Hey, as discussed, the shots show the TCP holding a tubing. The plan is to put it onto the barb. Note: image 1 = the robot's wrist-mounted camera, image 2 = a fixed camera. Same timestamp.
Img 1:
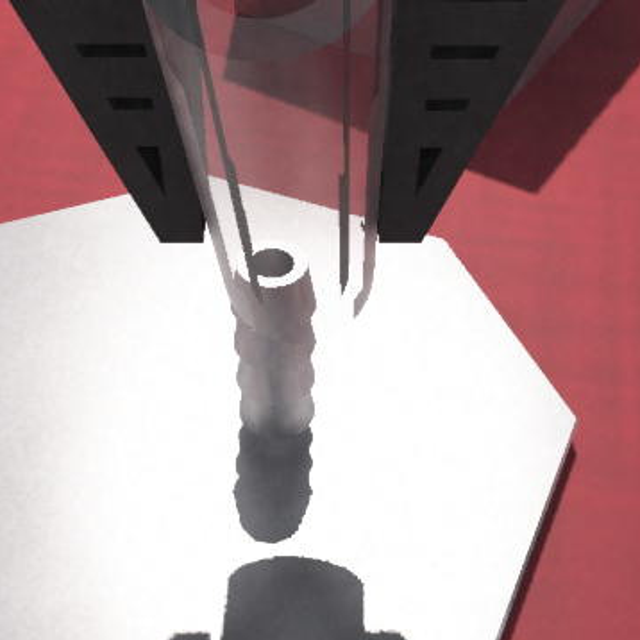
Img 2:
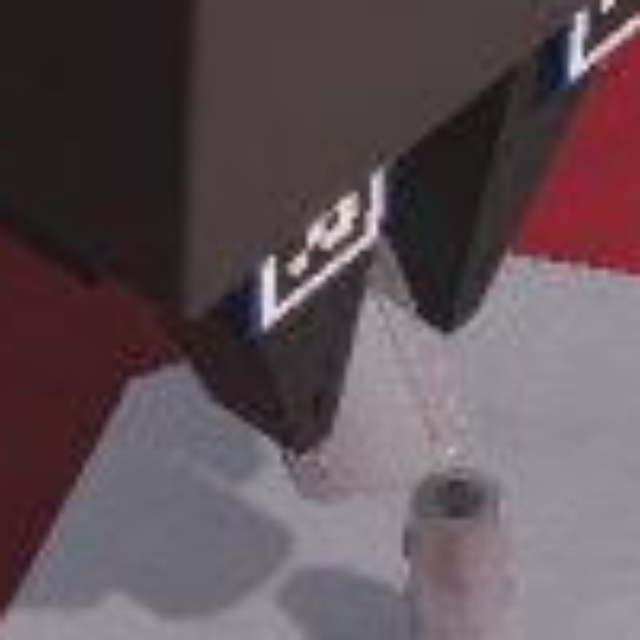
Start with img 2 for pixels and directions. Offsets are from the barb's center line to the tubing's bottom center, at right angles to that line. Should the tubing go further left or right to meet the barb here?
right
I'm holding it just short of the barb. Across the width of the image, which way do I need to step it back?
To the right.
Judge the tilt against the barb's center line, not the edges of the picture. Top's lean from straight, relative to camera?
21° away from the camera.
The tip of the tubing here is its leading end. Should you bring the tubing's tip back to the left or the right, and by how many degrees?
The left, 17°
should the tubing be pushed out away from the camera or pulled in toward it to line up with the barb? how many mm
pulled in toward the camera, 1.8 mm
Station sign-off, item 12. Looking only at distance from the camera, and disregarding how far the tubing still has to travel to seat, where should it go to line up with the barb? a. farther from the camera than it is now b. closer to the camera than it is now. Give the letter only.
b
